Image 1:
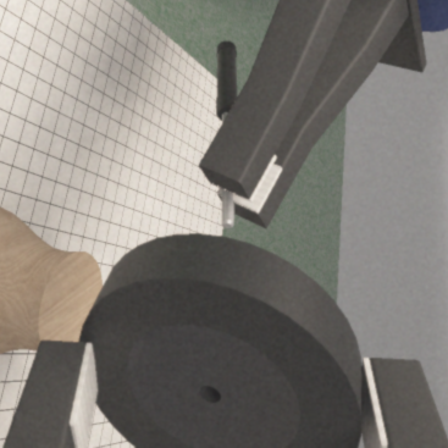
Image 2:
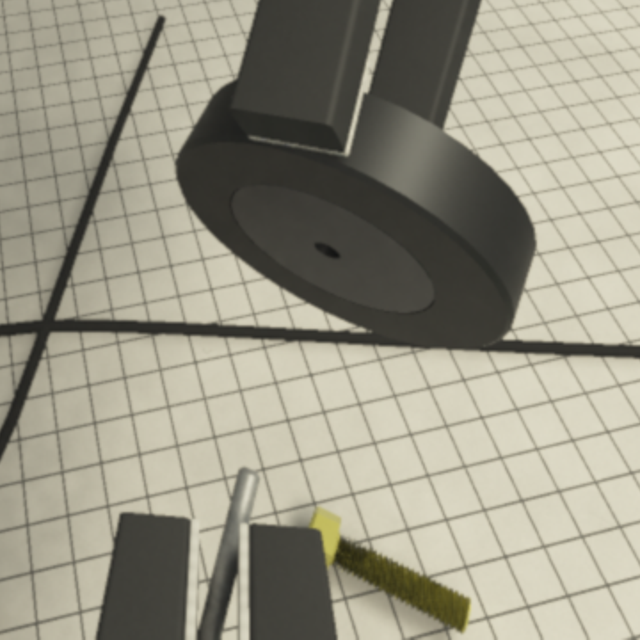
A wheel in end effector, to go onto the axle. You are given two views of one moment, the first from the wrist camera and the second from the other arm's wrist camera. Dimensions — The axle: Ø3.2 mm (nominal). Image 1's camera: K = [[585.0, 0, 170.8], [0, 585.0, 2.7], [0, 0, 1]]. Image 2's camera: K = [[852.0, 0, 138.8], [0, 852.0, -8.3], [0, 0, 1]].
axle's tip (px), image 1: x=227, y=225
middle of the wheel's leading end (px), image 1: x=223, y=338
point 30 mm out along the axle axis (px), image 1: x=228, y=336
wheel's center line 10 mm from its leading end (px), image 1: x=212, y=382
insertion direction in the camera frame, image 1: [0.08, -0.46, 0.88]
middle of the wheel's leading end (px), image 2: x=327, y=250
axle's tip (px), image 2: x=250, y=468
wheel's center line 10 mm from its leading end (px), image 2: x=351, y=197
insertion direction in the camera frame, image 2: [-0.32, 0.85, -0.41]
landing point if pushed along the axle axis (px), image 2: x=273, y=477
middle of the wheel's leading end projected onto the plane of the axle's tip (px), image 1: x=224, y=217
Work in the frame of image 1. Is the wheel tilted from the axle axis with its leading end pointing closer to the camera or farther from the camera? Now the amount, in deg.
7° farther
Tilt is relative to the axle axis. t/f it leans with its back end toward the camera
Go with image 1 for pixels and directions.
true
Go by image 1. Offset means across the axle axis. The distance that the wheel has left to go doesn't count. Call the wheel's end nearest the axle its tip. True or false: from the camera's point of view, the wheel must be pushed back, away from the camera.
True
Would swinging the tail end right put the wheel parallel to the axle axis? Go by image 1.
yes
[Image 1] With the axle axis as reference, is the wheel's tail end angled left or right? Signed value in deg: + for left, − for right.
12
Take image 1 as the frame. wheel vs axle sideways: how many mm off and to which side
1 mm, left
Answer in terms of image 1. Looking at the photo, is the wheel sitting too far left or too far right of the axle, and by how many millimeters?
Too far left, 1 mm
